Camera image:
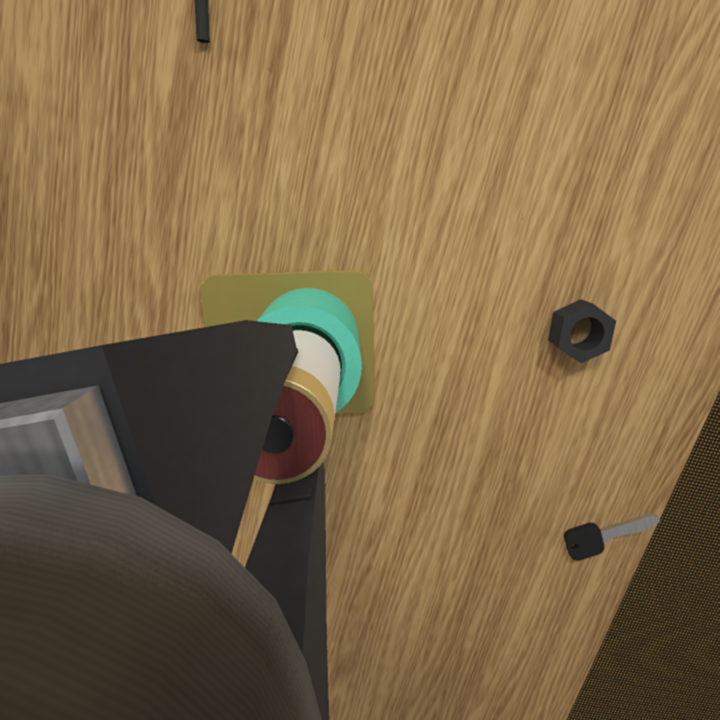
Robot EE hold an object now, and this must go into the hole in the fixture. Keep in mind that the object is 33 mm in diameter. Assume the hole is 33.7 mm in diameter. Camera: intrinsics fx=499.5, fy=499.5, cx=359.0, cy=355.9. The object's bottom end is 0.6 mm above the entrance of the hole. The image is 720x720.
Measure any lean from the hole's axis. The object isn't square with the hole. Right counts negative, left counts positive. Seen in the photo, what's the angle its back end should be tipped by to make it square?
-2°

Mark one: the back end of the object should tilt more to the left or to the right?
right

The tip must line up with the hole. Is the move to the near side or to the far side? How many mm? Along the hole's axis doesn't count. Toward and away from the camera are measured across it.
1 mm to the near side

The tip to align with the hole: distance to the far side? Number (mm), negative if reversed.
-1
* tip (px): (299, 370)
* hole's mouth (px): (300, 366)
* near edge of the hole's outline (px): (311, 327)
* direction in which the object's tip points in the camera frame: [0.00, -0.27, 0.96]
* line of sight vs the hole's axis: 18°
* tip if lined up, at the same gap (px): (300, 366)
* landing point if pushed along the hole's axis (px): (299, 369)
